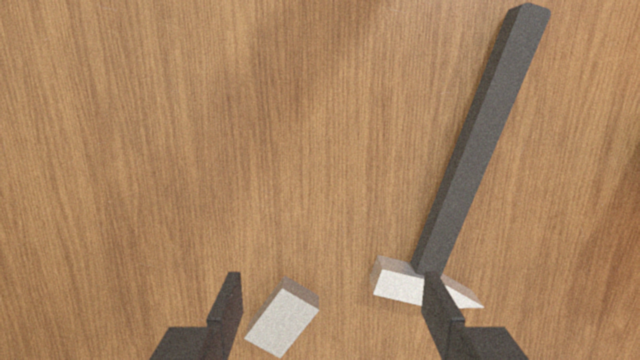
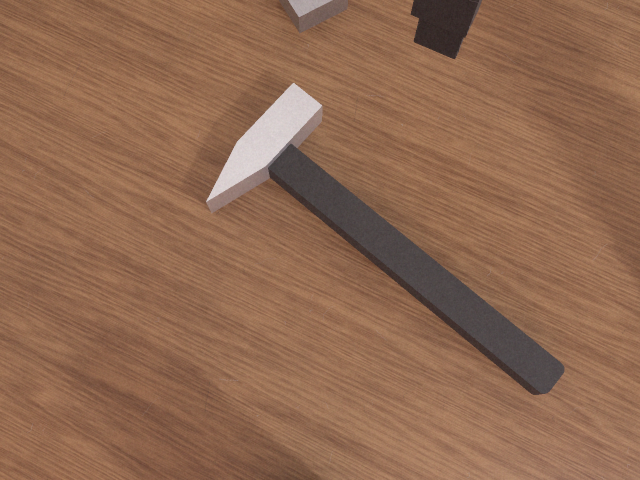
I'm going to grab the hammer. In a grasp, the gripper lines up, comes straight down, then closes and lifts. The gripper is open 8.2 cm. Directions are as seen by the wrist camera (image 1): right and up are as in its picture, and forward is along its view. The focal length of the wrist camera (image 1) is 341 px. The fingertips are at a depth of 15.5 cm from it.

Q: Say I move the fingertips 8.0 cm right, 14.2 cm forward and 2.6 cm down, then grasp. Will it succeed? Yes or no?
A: Yes

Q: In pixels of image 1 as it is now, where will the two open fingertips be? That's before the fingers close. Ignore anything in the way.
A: (370, 268) and (464, 268)

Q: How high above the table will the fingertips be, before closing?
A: 1.3 cm

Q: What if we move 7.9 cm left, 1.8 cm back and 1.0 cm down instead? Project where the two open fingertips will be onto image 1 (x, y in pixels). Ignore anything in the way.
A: (34, 331) and (238, 331)

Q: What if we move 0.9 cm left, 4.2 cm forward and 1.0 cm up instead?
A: (242, 250) and (384, 250)
